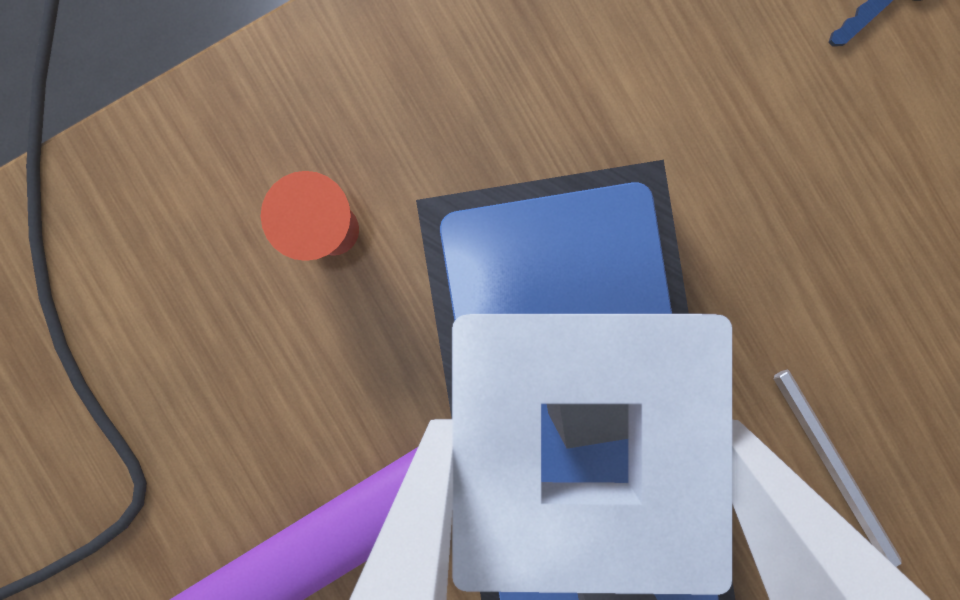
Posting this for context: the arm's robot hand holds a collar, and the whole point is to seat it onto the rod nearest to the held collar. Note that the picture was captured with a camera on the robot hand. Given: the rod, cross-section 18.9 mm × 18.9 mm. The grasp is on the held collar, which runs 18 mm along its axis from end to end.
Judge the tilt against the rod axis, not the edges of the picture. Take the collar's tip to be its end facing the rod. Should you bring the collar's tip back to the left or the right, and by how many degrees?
The left, 2°

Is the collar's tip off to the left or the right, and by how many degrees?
The right, 2°

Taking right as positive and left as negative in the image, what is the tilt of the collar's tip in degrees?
2°

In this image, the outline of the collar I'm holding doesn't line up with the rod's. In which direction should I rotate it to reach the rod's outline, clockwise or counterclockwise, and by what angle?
Counterclockwise, 9°.

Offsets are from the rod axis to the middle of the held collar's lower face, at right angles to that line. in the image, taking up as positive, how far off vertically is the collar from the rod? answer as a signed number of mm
-4.4 mm

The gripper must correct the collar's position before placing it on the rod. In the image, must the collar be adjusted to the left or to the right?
To the right

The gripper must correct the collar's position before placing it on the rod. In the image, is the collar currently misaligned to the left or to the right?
To the left
